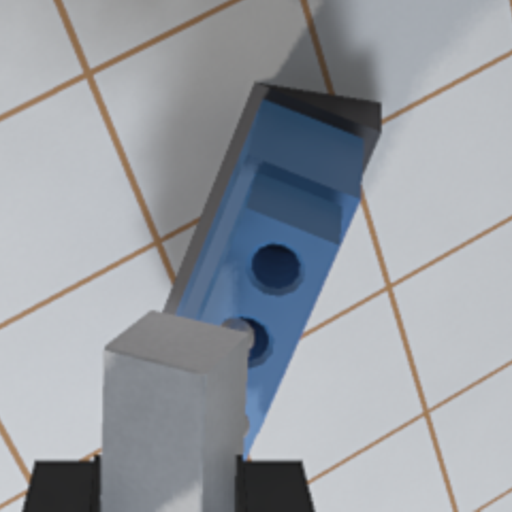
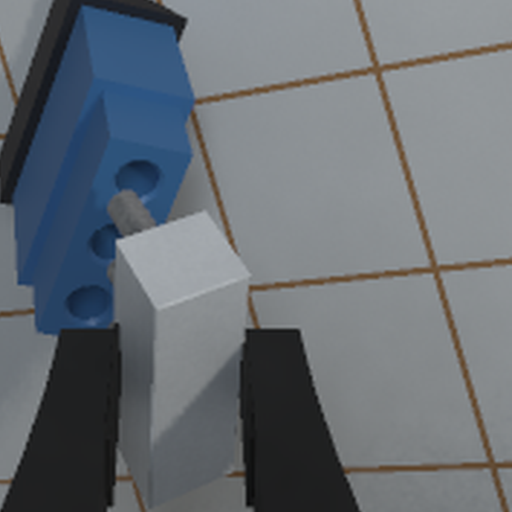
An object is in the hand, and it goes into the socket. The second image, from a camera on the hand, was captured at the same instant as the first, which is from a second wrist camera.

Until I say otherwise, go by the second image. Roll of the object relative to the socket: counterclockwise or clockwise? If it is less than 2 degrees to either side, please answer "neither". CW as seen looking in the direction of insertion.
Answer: Counterclockwise

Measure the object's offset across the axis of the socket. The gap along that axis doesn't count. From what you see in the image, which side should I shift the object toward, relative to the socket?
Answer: The left

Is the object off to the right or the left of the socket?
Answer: It's off to the right.

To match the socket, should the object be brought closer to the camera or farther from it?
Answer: Farther

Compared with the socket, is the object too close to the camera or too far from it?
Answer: Too close

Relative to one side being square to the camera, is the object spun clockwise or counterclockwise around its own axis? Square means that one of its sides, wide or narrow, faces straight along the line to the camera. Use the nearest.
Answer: Clockwise

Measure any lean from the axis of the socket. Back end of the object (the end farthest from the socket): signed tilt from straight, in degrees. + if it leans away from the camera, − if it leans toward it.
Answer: 7°

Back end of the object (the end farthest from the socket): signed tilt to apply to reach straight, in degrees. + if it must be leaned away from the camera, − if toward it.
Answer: -7°

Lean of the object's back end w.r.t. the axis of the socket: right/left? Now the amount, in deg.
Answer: Right, 17 degrees

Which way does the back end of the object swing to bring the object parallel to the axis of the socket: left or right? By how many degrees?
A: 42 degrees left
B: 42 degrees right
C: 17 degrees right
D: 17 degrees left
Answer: D
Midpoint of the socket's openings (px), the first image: (244, 341)
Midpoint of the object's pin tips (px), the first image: (233, 422)
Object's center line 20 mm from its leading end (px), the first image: (164, 495)
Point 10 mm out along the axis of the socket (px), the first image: (236, 380)
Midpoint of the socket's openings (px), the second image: (112, 245)
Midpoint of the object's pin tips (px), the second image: (121, 267)
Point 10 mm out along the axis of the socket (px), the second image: (120, 290)
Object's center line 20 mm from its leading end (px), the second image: (183, 372)
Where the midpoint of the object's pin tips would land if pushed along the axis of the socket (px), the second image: (113, 217)
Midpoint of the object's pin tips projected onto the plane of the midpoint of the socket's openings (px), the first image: (242, 375)

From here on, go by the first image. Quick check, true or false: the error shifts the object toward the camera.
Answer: False

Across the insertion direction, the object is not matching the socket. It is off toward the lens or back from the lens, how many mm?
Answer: Back from the lens, 5.2 mm.

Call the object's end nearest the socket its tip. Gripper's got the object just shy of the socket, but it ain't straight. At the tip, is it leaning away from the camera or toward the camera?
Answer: Away

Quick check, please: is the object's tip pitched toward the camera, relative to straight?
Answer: No
